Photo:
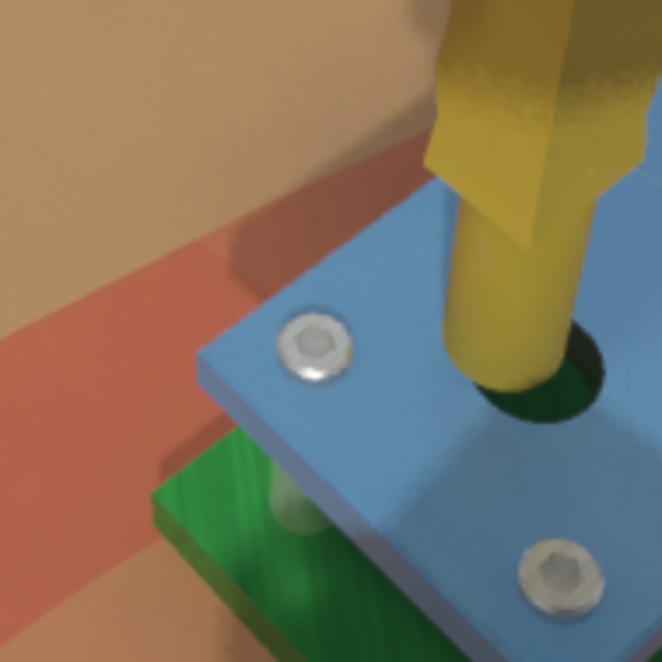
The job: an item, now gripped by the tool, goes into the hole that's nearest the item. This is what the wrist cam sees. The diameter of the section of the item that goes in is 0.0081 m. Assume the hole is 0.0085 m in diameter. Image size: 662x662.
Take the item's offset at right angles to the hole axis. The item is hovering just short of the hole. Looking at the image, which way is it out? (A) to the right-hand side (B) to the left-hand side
B

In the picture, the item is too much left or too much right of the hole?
Too much left

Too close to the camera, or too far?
Too far.
